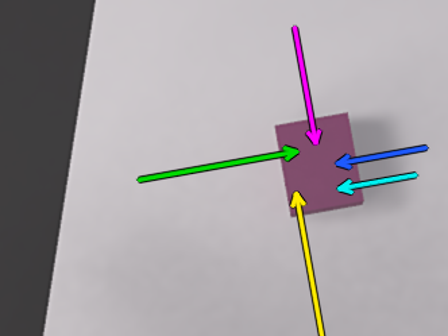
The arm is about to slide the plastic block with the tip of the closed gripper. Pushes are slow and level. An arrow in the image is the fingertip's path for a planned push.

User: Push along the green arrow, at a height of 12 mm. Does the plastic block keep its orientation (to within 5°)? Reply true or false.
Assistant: false
